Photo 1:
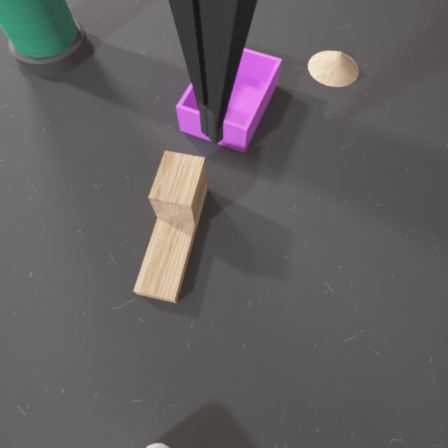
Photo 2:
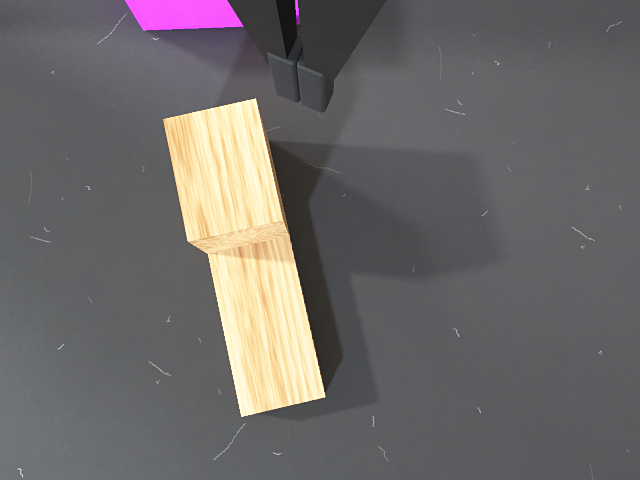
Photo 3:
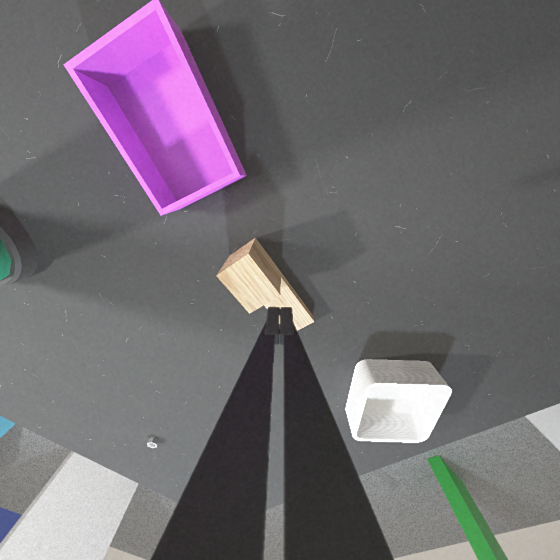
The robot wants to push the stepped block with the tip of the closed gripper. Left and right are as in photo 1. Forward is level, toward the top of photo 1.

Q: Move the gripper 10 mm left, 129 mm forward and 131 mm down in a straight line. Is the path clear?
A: No.
